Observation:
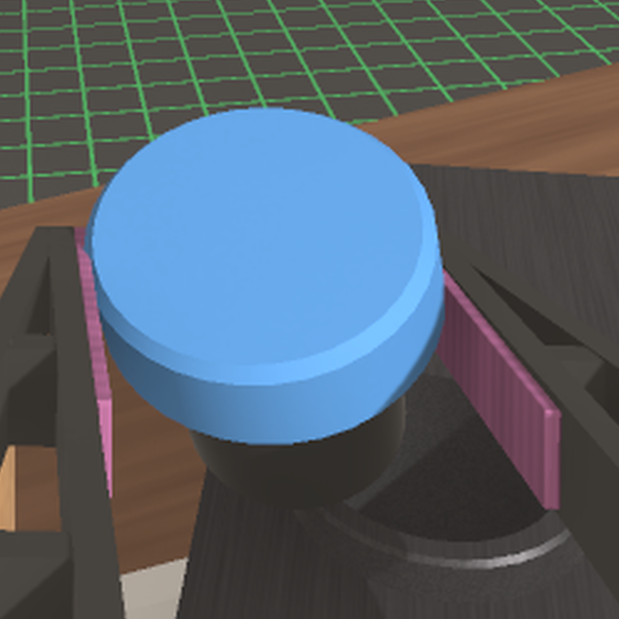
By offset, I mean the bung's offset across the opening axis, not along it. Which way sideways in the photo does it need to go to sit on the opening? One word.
right

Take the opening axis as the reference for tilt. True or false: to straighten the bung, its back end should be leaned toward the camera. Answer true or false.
false

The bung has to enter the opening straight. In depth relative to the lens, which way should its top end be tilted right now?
Away from the lens

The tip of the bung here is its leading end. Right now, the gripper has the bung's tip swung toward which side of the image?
Right
